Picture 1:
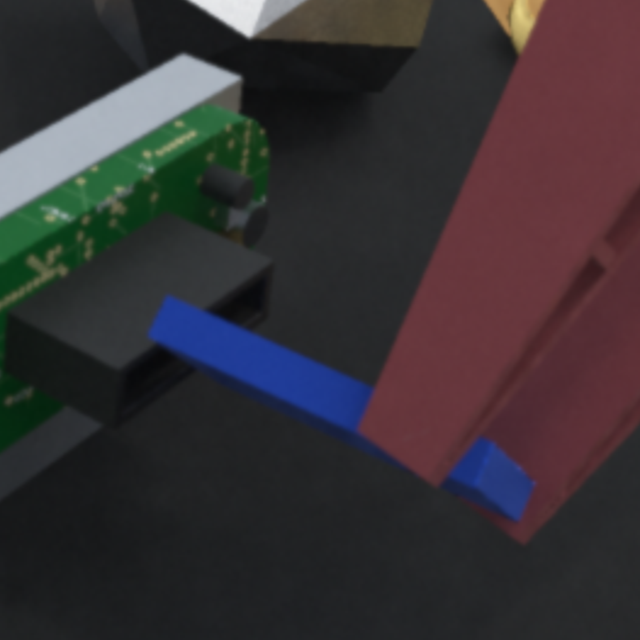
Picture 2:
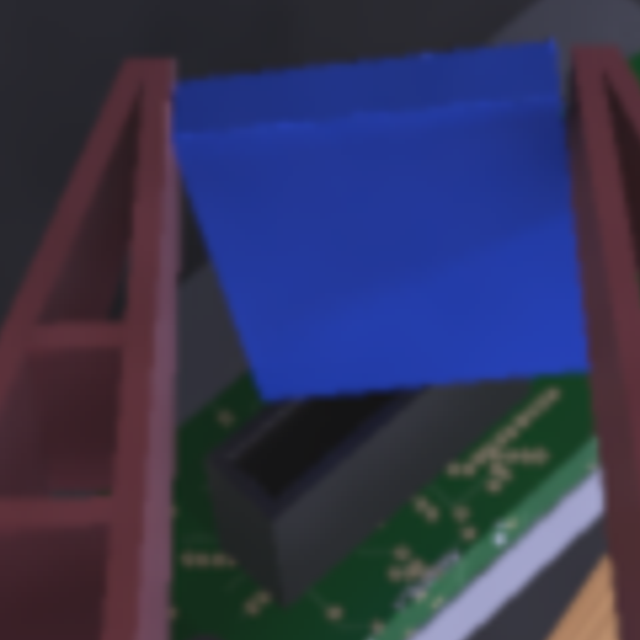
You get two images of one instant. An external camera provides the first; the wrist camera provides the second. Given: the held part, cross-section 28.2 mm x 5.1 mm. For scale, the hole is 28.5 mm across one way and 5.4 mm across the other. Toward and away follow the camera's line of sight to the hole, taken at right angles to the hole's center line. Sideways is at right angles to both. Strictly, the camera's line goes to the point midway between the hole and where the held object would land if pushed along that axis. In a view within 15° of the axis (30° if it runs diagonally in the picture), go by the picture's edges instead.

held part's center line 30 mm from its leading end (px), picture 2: (379, 165)
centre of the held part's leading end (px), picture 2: (424, 360)
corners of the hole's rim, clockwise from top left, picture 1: (126, 375), (265, 276), (262, 312), (123, 413)
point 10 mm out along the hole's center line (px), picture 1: (265, 376)
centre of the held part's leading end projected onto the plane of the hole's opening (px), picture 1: (181, 335)
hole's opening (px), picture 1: (197, 342)
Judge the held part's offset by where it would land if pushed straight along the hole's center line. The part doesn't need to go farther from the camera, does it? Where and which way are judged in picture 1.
Yes, it does.
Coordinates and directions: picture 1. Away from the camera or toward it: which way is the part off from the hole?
toward
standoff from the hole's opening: 2 mm
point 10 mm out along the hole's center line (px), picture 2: (370, 313)
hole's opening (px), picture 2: (373, 375)
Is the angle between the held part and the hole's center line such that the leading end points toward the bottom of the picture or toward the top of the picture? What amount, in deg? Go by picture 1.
down, 1°
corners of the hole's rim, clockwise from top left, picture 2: (230, 457), (466, 260), (510, 295), (274, 497)
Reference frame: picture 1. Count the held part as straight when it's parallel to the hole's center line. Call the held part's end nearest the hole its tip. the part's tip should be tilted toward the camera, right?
no
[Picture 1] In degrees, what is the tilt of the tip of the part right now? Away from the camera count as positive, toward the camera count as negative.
-6°
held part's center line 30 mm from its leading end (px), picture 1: (424, 447)
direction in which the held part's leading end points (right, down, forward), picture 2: [0.15, 0.54, 0.83]
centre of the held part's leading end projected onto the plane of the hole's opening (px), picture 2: (425, 370)
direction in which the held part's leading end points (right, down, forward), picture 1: [-0.83, -0.32, 0.47]
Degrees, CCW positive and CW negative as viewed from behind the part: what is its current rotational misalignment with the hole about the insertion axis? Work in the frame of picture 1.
-42°
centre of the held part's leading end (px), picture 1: (193, 340)
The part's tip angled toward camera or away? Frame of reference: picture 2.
away
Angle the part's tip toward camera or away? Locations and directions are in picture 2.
toward
